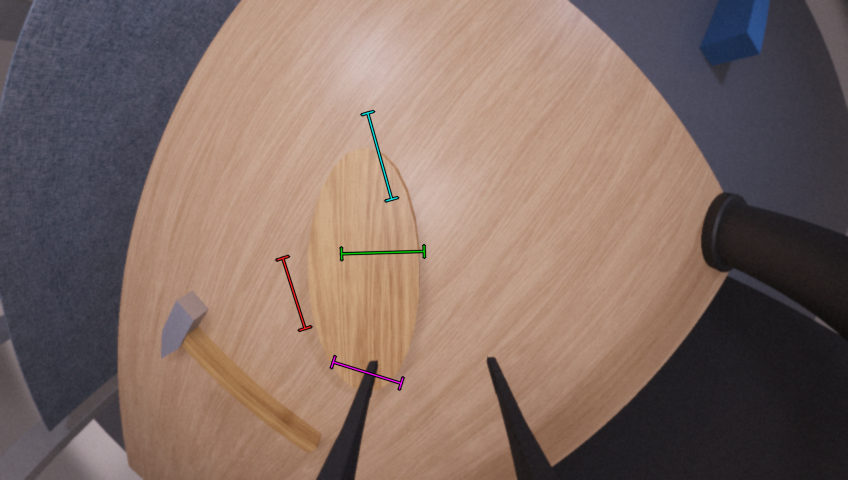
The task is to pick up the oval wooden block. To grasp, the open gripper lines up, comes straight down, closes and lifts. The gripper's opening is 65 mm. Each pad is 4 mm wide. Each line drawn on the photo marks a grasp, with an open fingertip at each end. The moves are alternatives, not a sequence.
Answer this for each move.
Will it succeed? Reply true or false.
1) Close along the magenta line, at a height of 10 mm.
false
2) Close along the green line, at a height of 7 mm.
false
